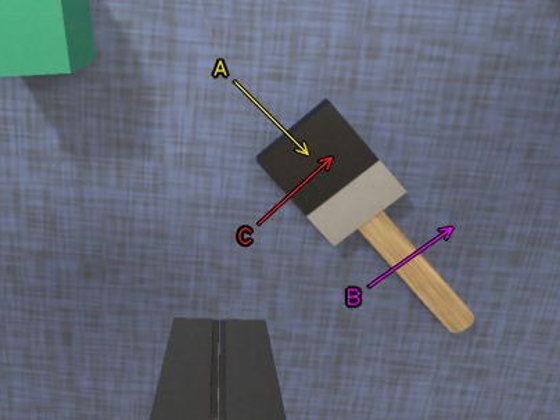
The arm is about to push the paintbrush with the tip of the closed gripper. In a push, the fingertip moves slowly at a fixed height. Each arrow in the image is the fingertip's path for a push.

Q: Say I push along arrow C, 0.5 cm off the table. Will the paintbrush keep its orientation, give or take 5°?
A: No.
